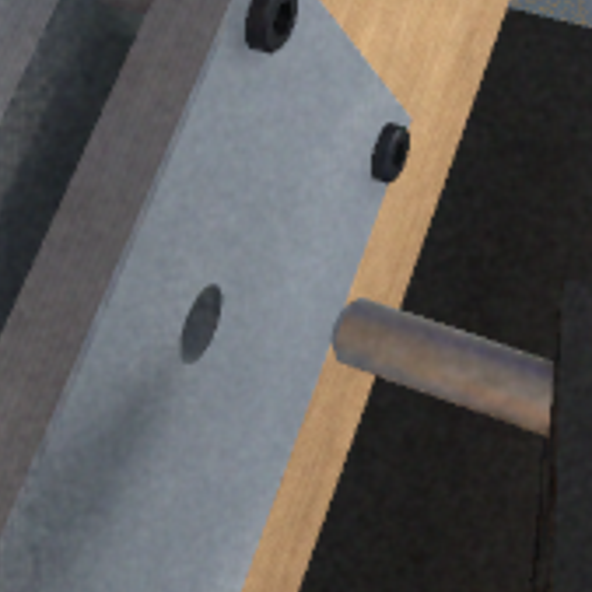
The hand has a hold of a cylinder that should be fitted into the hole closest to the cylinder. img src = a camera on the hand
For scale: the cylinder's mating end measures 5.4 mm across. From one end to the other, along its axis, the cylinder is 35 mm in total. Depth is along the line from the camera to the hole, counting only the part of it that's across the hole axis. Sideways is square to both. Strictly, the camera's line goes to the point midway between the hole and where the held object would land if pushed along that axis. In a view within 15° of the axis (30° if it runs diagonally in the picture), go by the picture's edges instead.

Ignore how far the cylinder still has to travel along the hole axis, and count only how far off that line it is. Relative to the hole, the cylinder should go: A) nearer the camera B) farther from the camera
A
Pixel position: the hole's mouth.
(201, 324)
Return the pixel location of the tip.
(342, 326)
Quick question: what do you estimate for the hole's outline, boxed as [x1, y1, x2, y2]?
[179, 284, 221, 364]
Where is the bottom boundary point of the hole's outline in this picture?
(186, 364)
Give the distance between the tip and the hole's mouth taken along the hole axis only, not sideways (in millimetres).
11.0 mm
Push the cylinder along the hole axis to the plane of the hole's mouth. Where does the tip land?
(225, 289)
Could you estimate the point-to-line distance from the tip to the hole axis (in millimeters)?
3.8 mm
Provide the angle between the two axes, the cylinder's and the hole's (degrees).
2°
